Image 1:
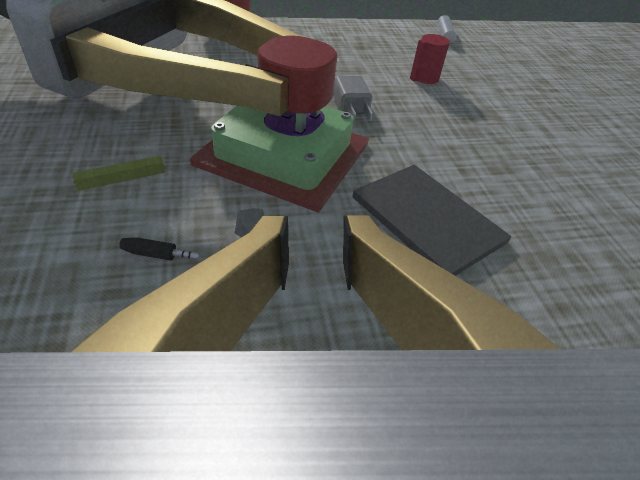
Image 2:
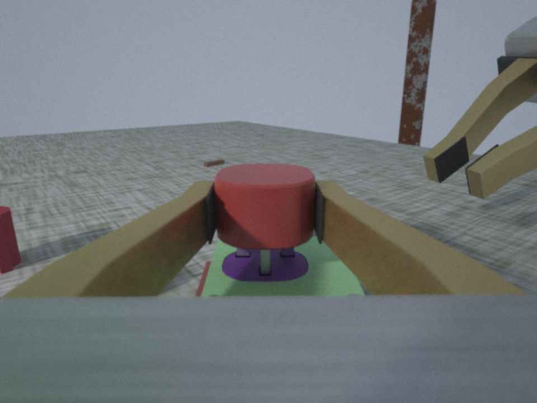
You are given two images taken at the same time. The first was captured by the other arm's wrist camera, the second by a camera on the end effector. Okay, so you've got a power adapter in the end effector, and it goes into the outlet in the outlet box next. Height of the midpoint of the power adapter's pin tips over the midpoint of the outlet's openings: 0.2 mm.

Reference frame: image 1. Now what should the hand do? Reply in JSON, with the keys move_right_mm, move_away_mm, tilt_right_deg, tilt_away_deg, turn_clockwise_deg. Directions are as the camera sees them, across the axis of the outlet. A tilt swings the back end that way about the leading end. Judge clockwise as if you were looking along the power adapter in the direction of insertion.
{"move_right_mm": -0.1, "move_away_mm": 0.2, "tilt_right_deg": 0, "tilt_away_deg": 0, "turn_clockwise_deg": 0}
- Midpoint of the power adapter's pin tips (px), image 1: [294, 118]
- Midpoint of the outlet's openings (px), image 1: [294, 118]
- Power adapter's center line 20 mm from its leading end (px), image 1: [296, 89]
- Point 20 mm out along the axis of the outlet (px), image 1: [296, 89]
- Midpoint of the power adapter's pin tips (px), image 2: [265, 263]
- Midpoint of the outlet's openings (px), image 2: [265, 263]
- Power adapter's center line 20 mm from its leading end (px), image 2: [265, 223]
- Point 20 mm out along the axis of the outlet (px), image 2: [264, 223]
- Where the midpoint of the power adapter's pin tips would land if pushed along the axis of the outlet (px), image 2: [265, 263]
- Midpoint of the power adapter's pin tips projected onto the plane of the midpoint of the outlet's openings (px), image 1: [294, 118]
